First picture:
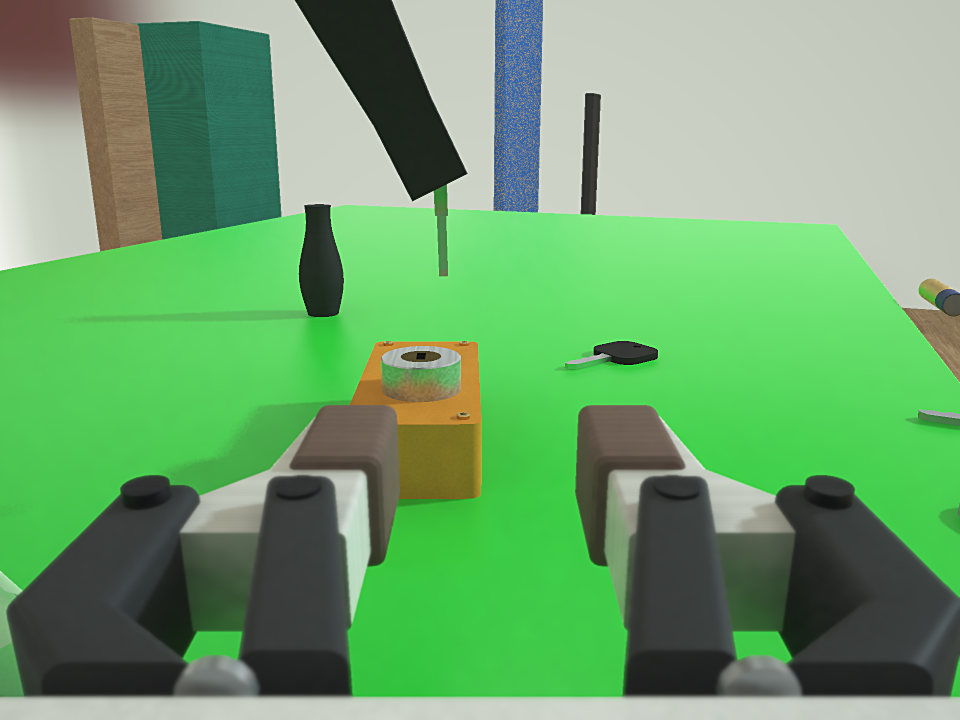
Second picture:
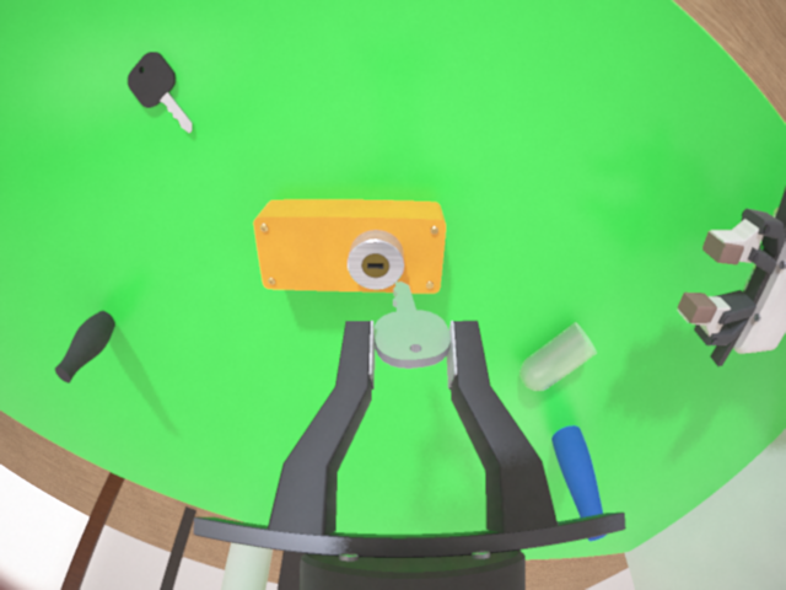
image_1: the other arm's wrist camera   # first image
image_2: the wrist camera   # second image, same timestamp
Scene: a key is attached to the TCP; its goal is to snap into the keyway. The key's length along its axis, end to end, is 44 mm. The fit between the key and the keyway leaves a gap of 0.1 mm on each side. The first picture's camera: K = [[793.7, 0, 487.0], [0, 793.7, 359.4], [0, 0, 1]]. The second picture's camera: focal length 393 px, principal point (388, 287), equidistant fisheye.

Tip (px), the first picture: (443, 275)
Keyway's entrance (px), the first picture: (421, 356)
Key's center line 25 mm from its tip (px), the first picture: (440, 194)
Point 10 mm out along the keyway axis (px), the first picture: (420, 327)
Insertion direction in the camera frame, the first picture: [-0.01, 0.96, 0.28]
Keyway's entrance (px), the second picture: (375, 265)
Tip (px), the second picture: (398, 284)
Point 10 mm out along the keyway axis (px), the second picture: (374, 276)
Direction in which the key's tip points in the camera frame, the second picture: [-0.12, -0.55, 0.83]
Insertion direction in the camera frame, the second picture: [0.02, -0.53, 0.84]
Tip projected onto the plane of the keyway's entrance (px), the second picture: (397, 251)
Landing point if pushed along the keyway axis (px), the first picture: (444, 365)
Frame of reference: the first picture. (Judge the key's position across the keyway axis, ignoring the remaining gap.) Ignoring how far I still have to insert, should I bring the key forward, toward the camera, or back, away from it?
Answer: I should bring it back.
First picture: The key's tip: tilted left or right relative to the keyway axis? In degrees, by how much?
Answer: Right, 2°
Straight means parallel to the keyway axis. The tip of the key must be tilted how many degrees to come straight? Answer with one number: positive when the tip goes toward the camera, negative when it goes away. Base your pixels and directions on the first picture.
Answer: +8°
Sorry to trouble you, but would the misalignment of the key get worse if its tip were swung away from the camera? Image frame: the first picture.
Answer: Yes
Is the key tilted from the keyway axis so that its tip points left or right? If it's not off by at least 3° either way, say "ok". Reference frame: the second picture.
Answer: Left
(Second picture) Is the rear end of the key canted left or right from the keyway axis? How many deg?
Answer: Right, 8°
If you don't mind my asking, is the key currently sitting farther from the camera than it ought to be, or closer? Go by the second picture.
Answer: closer
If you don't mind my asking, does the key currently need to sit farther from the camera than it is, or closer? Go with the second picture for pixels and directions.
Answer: farther
